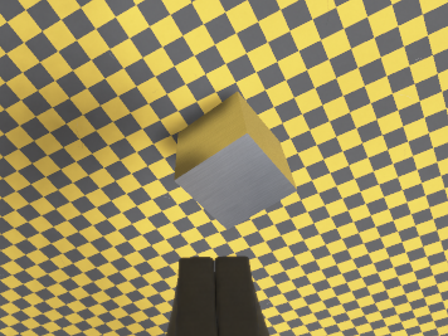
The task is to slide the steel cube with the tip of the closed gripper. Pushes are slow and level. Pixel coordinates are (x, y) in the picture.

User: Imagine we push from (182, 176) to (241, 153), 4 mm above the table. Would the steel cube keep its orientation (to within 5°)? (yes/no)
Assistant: no
